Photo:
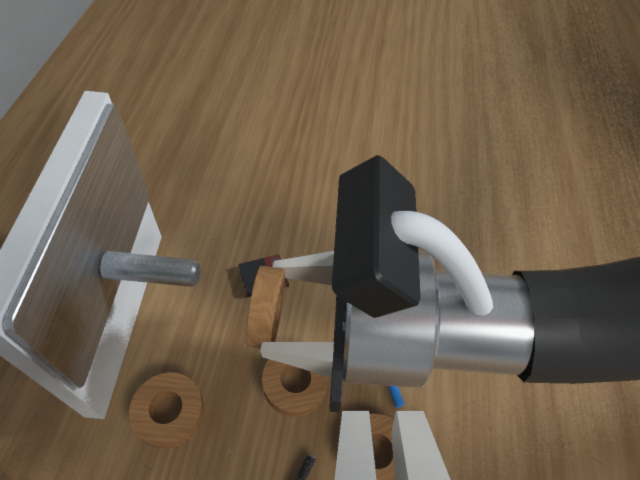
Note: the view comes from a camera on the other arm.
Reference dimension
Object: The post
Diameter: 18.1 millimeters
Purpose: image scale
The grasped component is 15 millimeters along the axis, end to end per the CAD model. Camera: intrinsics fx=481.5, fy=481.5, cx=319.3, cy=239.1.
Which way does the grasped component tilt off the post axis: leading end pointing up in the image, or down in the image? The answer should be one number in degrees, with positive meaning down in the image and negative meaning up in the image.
-3

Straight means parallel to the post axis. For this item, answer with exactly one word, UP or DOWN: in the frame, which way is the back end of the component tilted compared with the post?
DOWN

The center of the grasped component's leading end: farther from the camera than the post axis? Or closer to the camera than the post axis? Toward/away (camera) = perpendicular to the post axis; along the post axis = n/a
Closer
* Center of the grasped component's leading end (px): [255, 305]
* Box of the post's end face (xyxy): [194, 262, 200, 284]
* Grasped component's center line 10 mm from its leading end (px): [271, 308]
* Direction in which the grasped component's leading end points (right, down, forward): [-0.99, -0.14, 0.02]
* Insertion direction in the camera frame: [-1.00, -0.10, -0.01]
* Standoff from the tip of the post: 41.2 mm
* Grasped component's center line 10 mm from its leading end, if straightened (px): [271, 307]
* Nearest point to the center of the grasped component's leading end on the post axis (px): [260, 279]
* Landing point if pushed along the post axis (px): [189, 299]
